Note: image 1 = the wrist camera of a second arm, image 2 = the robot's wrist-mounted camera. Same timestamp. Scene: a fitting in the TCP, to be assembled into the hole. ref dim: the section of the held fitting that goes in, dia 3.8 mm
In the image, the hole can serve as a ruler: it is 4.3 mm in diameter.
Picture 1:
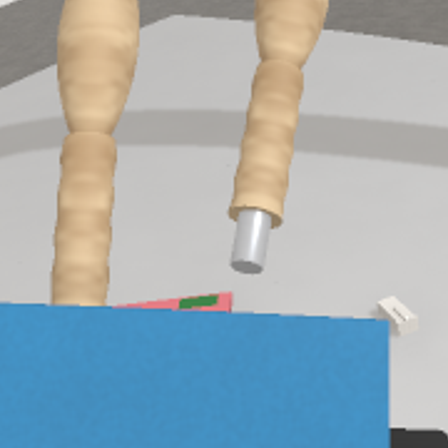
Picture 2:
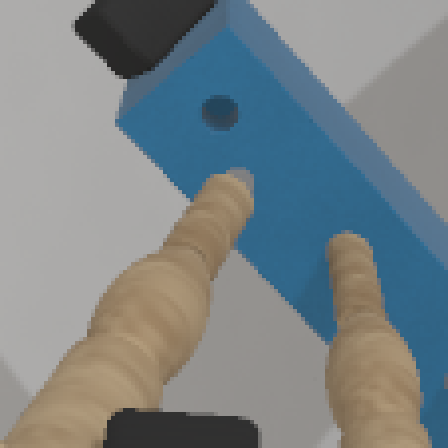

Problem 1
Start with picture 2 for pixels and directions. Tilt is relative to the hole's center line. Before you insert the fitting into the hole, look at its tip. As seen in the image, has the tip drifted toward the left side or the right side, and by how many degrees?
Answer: The right side, 11.1 degrees
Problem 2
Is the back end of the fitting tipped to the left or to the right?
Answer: left
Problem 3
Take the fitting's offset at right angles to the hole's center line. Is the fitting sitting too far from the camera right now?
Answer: Yes
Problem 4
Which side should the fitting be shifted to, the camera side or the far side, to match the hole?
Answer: The camera side, 5.8 mm.
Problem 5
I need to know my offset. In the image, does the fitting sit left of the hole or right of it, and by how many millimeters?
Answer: Right of it, 2.4 mm
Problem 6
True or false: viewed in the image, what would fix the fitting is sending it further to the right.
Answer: False
